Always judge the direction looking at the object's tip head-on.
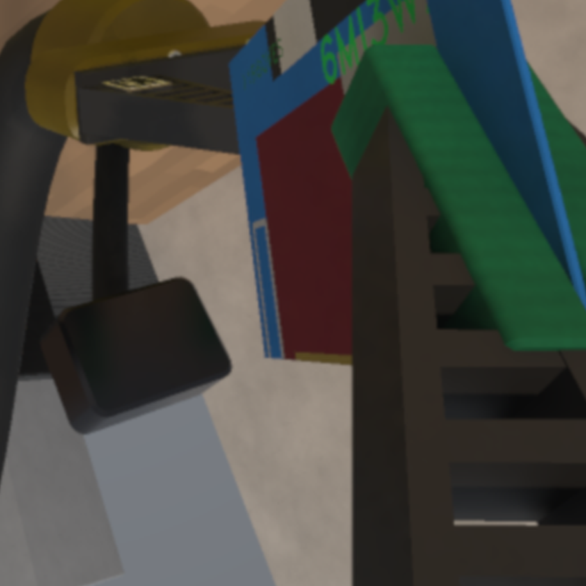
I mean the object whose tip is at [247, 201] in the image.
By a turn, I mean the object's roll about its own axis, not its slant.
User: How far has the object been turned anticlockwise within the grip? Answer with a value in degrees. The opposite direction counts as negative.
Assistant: -0.4

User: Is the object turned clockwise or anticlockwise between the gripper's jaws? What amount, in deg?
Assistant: clockwise, 0.4 degrees
